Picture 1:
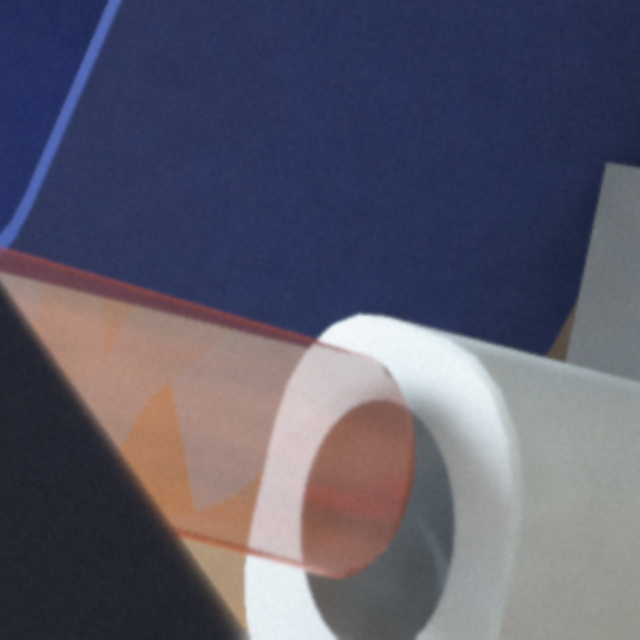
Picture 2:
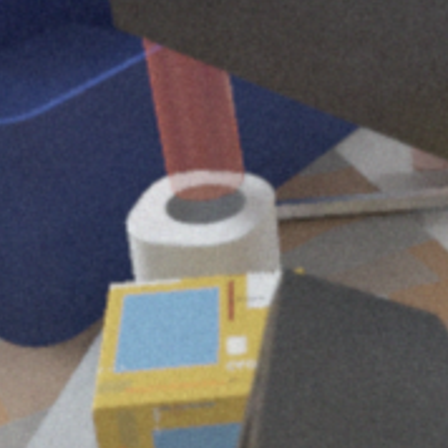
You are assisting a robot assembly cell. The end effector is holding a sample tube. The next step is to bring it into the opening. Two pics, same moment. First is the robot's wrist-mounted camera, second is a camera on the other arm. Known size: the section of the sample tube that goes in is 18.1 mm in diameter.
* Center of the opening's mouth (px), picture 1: [372, 524]
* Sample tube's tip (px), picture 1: [354, 465]
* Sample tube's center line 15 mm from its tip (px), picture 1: [193, 420]
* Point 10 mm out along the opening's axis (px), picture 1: [269, 501]
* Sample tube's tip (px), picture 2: [208, 186]
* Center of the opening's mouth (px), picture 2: [205, 203]
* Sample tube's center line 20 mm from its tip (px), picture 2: [195, 112]
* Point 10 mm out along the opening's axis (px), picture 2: [201, 168]
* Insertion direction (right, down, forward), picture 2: [0.05, 0.89, 0.44]
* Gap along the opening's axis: 2.6 mm
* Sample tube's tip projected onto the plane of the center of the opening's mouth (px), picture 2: [209, 195]
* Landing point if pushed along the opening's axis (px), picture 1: [381, 472]
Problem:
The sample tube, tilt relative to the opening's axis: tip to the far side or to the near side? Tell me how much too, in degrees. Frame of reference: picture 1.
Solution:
3° to the near side
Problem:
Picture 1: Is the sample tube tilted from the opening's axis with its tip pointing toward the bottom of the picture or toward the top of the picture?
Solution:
Down
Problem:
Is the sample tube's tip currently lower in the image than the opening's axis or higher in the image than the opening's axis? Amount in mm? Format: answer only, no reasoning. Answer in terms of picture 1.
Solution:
4.2 mm higher
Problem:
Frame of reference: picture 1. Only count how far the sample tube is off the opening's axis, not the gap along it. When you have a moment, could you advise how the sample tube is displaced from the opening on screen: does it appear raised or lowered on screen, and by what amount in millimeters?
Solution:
Raised, 4.2 mm
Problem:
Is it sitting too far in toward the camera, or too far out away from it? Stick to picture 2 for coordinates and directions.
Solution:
Too far out away from it
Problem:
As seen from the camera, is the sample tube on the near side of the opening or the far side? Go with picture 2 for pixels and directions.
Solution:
far
